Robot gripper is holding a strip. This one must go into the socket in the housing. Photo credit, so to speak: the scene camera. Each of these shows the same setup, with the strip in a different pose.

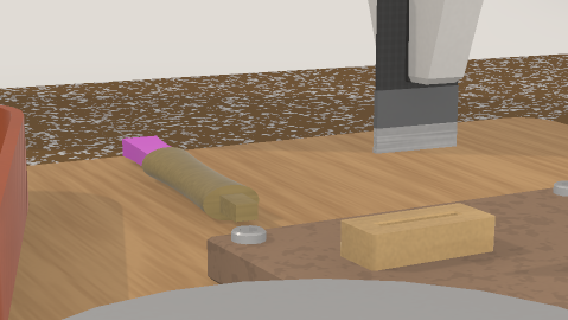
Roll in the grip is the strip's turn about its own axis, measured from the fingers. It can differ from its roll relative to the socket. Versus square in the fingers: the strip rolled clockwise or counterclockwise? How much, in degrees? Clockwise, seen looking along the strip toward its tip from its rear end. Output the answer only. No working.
0.0°
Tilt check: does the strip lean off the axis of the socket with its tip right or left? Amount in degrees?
0.6° right
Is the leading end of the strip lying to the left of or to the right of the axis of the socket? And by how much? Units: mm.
1.0 mm left
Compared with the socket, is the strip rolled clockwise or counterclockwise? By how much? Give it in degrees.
0.9° clockwise
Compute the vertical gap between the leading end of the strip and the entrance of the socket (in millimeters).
13.2

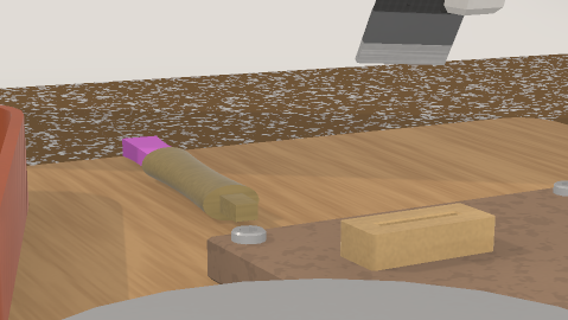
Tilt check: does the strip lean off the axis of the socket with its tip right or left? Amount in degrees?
15.7° left
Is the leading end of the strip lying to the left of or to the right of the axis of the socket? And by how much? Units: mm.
4.1 mm left
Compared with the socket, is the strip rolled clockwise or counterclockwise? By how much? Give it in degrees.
10.9° clockwise
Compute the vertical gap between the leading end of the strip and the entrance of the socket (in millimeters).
26.8

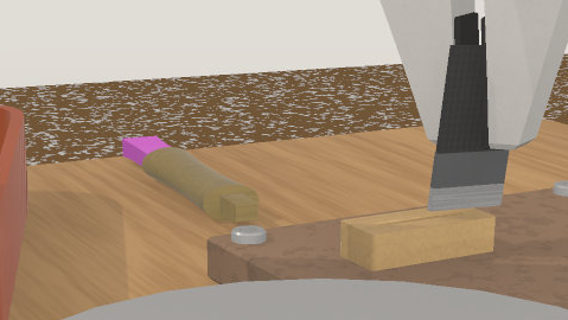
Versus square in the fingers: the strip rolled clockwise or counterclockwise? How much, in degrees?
22.8° clockwise
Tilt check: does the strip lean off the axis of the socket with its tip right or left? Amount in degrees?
5.0° left
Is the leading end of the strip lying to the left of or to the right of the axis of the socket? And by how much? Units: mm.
7.7 mm right
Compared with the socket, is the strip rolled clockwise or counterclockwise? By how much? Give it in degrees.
2.5° counterclockwise
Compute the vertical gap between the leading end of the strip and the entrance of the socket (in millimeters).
0.7

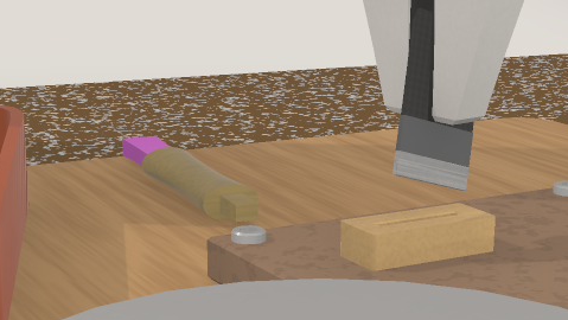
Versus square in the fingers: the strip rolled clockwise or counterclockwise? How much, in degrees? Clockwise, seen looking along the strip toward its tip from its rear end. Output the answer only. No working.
6.2° clockwise
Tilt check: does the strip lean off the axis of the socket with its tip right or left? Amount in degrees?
4.8° left
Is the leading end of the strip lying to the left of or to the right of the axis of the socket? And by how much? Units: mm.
1.6 mm right
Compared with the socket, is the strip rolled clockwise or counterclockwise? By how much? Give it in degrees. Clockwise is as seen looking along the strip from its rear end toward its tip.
4.1° counterclockwise
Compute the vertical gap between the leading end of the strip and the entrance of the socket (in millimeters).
6.3

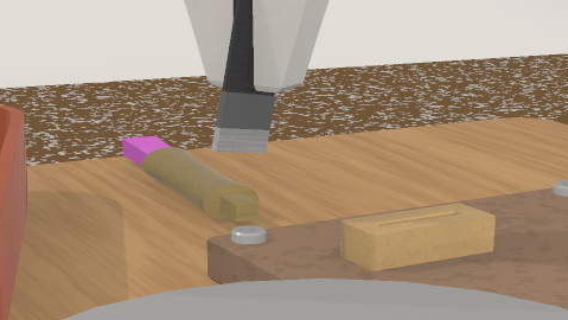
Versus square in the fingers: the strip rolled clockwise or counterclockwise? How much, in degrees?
0.4° counterclockwise
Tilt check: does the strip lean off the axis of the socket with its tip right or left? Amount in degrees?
9.1° left
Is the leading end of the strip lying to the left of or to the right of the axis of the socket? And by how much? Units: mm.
30.9 mm left
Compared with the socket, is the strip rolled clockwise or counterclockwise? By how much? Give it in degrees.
27.8° counterclockwise
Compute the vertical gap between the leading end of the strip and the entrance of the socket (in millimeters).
10.2

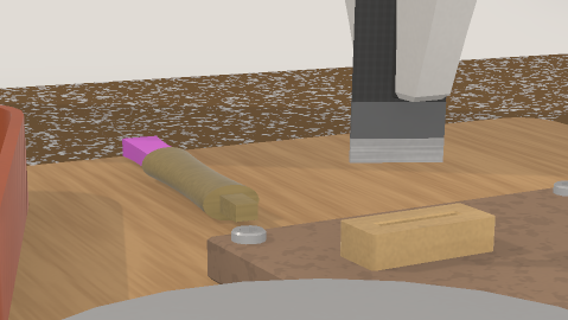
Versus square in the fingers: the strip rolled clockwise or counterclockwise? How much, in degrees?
22.3° clockwise
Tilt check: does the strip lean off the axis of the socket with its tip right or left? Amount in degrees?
0.6° left
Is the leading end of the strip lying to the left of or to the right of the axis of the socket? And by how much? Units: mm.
4.2 mm left
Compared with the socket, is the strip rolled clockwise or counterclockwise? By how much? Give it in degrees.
22.3° clockwise
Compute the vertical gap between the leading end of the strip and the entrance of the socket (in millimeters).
10.5

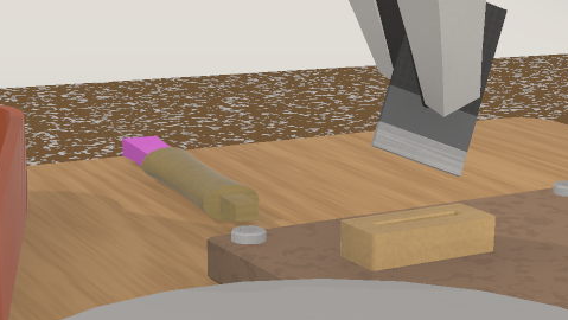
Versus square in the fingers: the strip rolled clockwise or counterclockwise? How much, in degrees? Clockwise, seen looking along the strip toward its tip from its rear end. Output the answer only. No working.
21.7° clockwise
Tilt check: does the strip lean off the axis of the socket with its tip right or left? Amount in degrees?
13.5° left
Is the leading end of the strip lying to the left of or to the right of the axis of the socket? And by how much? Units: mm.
0.8 mm left
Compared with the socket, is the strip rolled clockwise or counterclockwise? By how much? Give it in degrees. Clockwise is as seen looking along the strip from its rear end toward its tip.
15.3° clockwise
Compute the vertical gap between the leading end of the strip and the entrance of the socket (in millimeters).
12.7

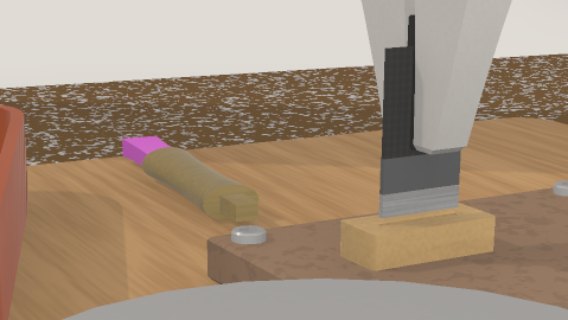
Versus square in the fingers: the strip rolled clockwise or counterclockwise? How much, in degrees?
0.0°
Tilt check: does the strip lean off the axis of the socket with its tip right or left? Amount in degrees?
0.0°
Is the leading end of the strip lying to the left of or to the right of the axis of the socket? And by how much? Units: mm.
0.0 mm
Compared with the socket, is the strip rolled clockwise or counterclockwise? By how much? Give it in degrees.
0.0°
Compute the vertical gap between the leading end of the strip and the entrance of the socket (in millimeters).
1.1
